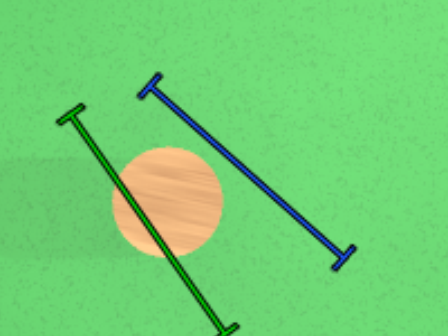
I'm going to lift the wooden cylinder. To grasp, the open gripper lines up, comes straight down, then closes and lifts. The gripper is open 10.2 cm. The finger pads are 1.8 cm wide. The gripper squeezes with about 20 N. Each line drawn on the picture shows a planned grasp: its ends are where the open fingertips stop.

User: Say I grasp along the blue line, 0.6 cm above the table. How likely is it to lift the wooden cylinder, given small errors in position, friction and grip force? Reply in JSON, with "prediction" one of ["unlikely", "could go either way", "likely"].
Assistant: {"prediction": "unlikely"}
